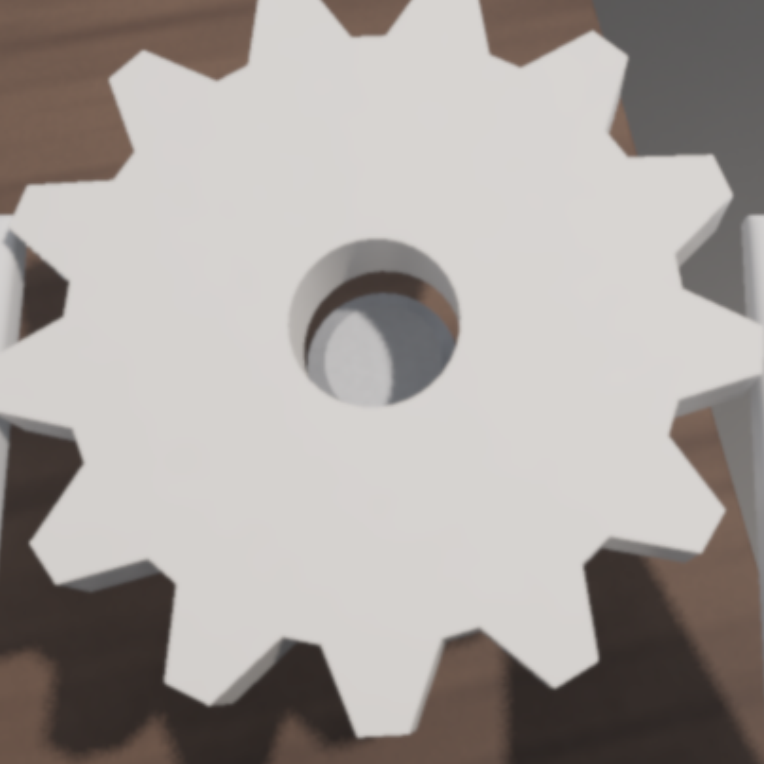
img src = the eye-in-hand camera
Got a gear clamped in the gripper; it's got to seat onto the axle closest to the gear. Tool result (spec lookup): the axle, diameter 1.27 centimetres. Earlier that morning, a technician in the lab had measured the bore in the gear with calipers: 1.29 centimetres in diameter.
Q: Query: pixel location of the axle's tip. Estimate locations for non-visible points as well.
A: [383, 360]
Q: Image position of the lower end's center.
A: [383, 348]
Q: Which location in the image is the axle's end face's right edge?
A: [441, 360]
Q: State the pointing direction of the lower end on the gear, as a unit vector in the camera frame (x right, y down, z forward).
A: [0.00, 0.33, 0.95]
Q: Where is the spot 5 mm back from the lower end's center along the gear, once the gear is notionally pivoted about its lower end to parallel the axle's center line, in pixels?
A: [383, 330]
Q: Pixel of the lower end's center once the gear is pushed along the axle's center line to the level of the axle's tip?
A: [383, 361]
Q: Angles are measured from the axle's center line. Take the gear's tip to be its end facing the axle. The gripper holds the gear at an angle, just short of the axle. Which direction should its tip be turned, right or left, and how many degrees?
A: Left, 4 degrees
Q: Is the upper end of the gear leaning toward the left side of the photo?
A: Yes
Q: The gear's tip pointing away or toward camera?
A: away
